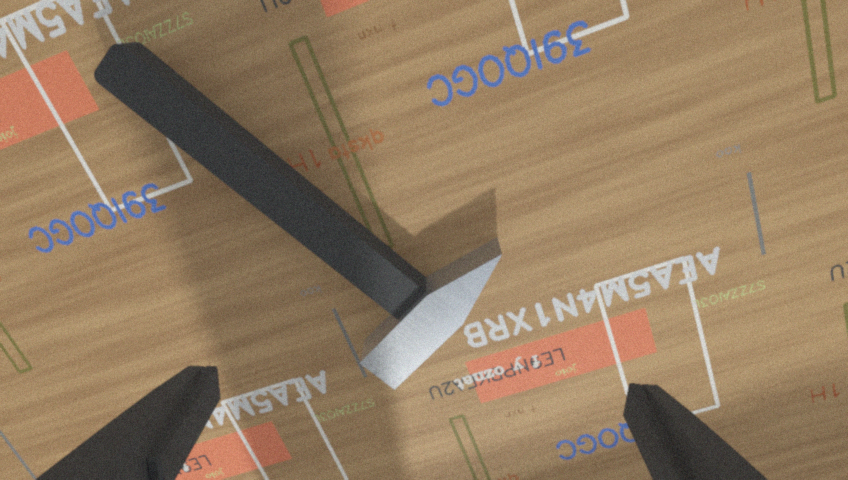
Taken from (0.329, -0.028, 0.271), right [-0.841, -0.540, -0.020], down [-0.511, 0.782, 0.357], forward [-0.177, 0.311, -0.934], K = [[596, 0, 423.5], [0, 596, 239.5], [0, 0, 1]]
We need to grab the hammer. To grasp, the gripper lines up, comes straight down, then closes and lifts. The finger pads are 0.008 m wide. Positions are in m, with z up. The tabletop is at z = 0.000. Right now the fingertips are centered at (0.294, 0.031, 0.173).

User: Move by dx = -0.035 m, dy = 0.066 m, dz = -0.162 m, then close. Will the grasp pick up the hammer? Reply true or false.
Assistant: true

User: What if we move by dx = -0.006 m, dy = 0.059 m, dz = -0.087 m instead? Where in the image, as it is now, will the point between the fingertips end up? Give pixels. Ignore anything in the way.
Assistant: (354, 370)

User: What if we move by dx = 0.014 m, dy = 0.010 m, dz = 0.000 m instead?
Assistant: (334, 390)

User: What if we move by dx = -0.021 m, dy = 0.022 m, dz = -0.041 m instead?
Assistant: (446, 395)

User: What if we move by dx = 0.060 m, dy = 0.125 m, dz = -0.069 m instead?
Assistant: (91, 444)
